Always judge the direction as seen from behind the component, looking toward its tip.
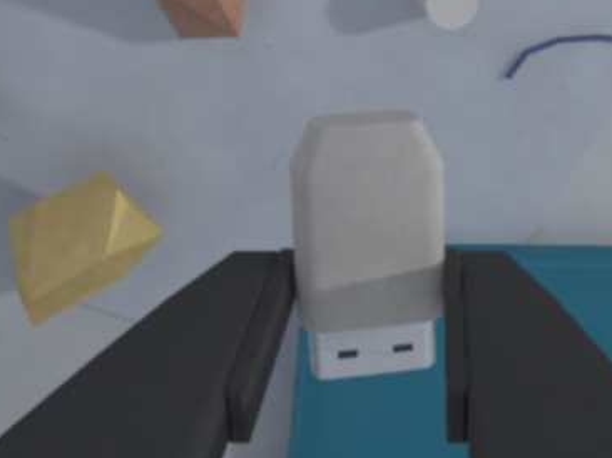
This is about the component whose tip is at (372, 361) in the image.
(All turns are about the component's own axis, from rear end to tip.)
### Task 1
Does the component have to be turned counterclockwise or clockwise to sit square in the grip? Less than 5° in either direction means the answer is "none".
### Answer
clockwise
